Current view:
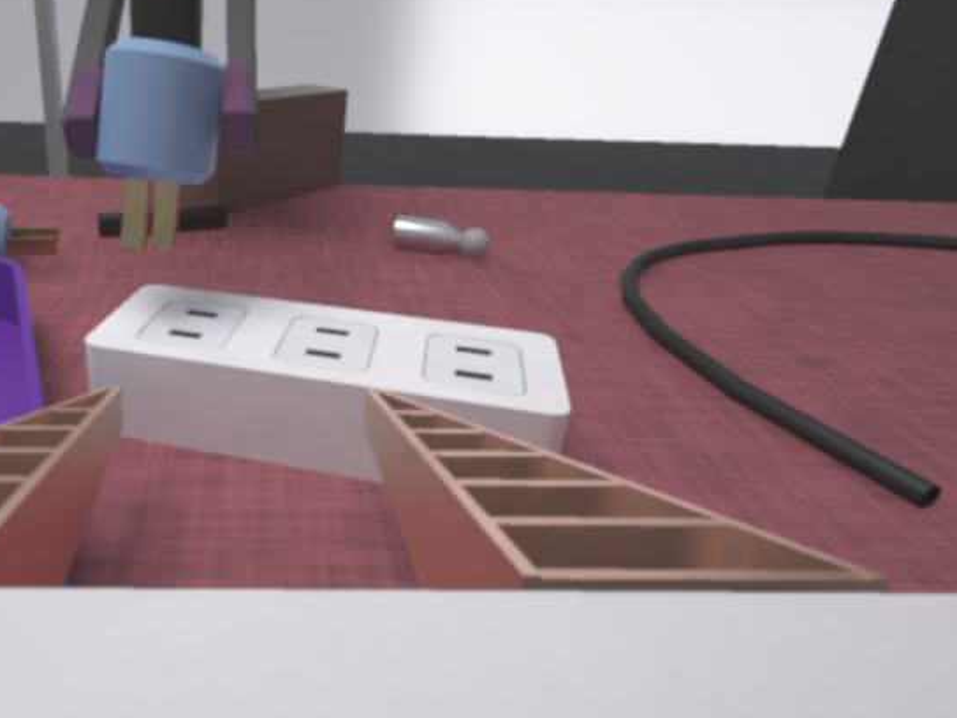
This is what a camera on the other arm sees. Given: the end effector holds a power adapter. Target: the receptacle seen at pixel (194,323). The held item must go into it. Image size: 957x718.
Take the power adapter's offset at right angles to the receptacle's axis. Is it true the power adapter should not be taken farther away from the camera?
Yes
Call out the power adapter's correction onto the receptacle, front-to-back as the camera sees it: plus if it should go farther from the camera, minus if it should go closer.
-6.7 mm
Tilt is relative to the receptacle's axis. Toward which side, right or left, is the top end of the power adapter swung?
right
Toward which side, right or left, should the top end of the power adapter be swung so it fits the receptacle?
left
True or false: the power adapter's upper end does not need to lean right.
true
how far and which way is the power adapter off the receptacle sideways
10.8 mm left
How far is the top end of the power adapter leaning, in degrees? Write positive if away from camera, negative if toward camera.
+11°
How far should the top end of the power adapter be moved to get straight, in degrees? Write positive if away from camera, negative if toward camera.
-11°
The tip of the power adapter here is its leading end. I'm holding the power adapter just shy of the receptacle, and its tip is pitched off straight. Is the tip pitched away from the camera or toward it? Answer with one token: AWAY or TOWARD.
TOWARD
